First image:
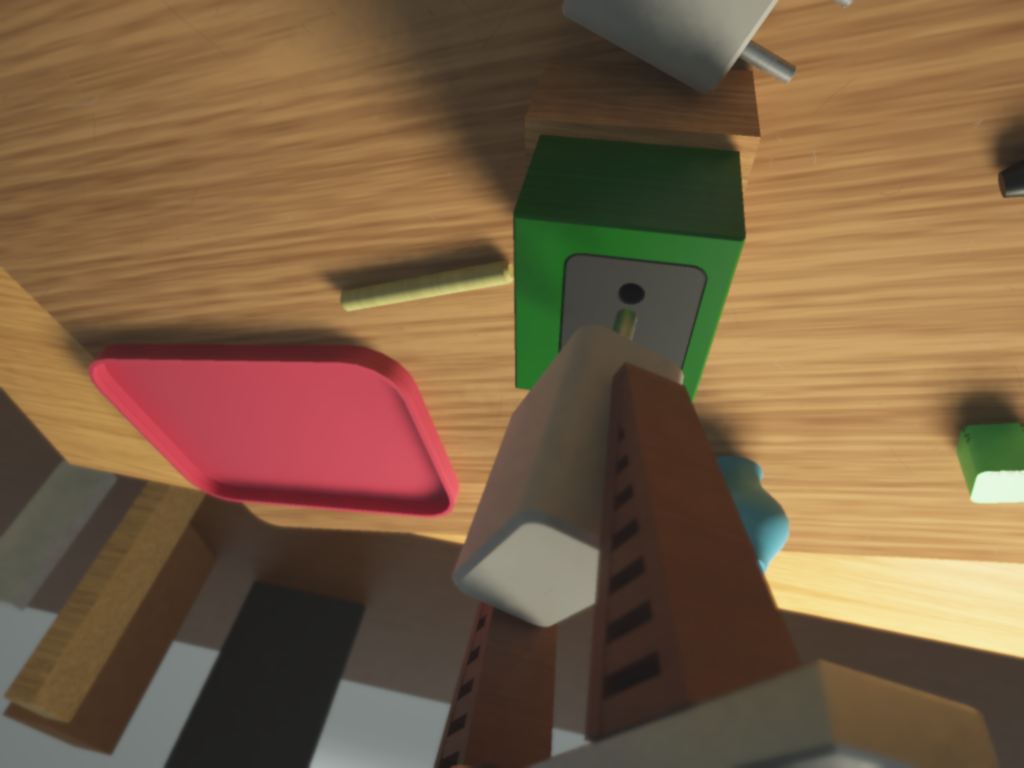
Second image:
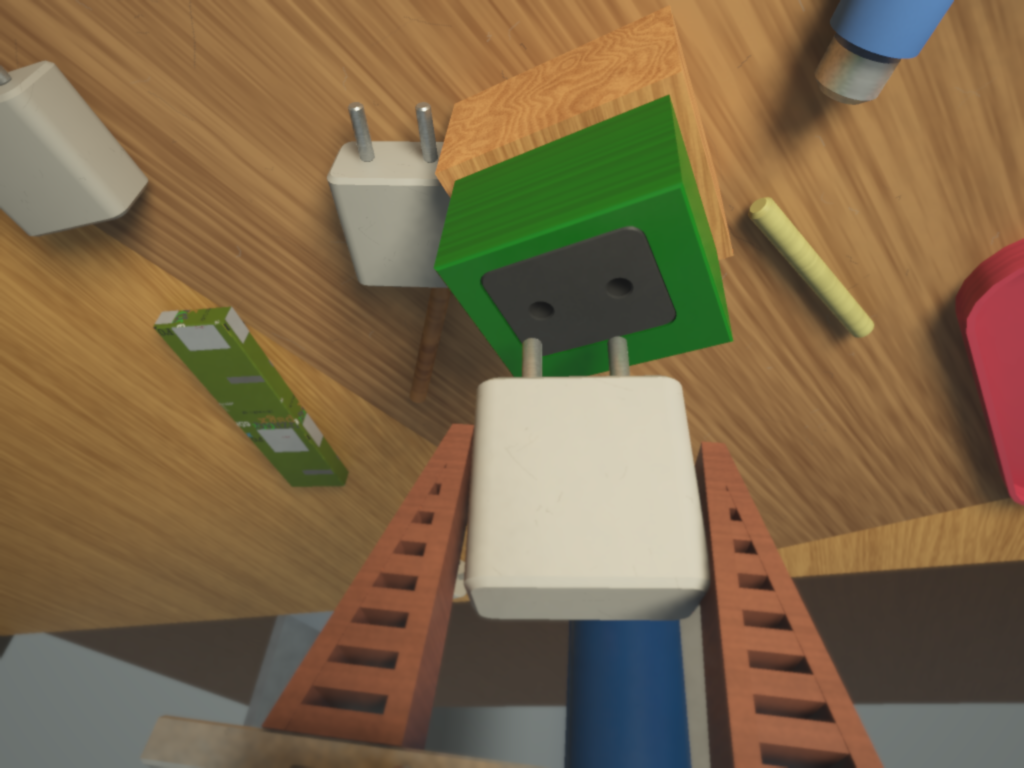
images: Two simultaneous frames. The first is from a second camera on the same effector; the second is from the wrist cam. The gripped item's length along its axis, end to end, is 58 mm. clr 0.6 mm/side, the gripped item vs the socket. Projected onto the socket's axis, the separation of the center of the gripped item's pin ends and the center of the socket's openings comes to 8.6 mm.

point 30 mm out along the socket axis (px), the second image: (576, 404)
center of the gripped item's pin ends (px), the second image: (574, 341)
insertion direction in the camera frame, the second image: [0.08, -0.78, 0.63]
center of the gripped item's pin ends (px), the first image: (605, 340)
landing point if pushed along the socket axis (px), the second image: (575, 314)
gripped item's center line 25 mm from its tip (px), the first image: (581, 427)
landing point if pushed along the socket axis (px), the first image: (609, 314)
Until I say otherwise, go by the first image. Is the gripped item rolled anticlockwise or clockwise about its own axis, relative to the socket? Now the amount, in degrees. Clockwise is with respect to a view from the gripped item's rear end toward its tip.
23 degrees clockwise
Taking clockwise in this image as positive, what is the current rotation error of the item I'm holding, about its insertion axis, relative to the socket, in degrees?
+23°
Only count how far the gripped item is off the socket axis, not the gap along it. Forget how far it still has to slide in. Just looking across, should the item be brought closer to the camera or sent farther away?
farther away
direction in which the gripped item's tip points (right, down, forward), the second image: [0.02, -0.82, 0.57]
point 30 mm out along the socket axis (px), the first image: (613, 425)
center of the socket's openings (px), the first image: (625, 324)
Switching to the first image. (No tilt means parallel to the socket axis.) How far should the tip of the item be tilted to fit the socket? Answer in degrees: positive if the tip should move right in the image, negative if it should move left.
-5°
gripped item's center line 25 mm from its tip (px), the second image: (578, 438)
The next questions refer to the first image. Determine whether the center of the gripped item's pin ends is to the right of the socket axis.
no
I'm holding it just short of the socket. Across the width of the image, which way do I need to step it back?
To the right.
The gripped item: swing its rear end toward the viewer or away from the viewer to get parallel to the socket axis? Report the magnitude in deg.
1 degree toward
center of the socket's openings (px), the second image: (579, 300)
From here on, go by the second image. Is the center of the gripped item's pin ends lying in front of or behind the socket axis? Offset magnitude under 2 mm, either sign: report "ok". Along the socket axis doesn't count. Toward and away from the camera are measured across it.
behind
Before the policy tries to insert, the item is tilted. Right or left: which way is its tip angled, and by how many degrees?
Left, 3 degrees
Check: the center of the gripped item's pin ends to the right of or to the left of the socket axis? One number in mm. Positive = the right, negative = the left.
-0.8
